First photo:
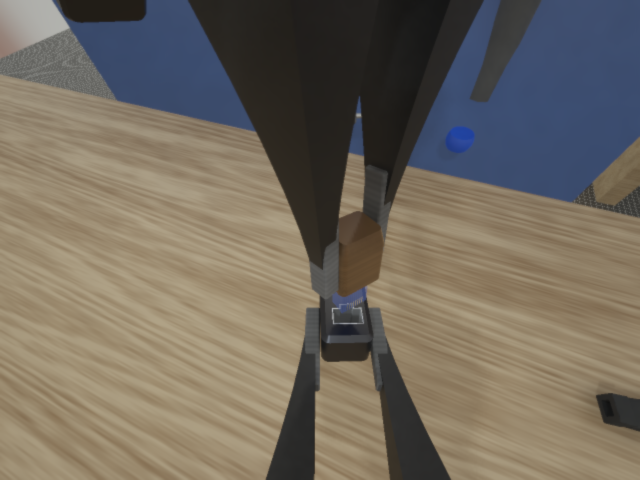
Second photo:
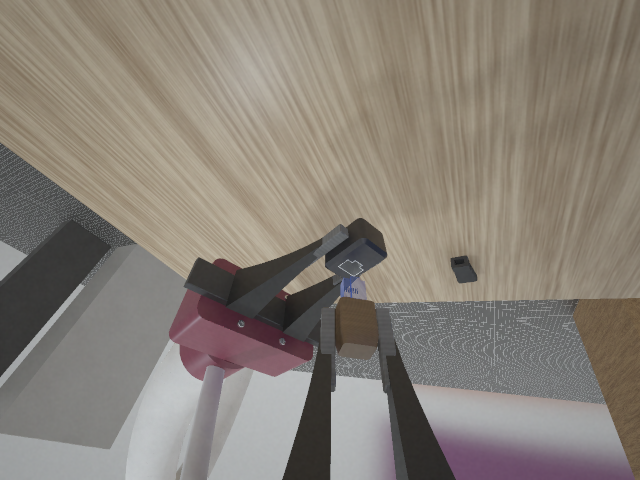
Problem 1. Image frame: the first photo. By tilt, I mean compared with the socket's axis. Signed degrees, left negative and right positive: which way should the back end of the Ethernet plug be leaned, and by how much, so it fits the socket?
+2°
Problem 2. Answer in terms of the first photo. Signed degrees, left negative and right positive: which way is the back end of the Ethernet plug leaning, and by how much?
-2°
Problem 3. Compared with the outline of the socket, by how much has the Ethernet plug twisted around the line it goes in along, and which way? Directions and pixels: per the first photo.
Anticlockwise, 30°.
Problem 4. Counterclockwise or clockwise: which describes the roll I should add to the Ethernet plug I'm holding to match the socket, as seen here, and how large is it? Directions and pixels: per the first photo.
Clockwise, 30°.
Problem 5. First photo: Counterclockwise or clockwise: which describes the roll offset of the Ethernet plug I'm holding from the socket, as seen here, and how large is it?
Counterclockwise, 30°.
